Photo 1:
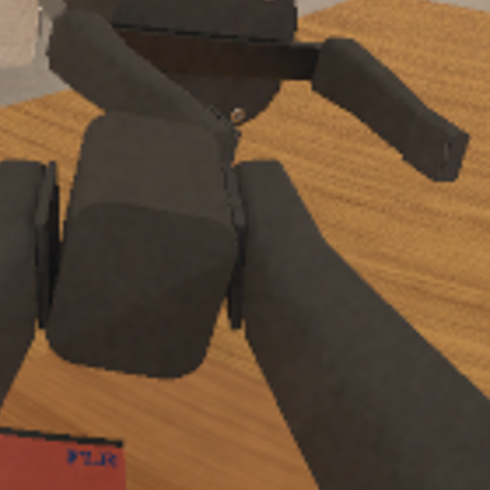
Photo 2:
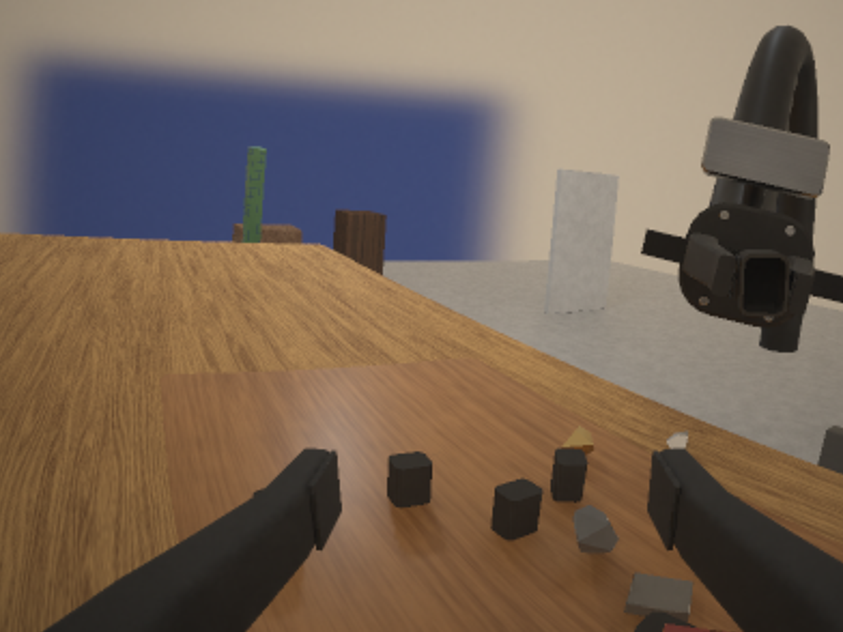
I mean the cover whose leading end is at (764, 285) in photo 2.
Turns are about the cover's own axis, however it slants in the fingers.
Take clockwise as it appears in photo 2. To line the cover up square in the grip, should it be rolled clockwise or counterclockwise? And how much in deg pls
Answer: clockwise, 12 deg

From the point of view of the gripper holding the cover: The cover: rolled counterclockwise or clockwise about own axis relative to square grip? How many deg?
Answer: clockwise, 12 deg

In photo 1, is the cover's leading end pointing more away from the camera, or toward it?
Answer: away

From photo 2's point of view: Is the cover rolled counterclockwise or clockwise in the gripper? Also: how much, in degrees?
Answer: counterclockwise, 12 deg
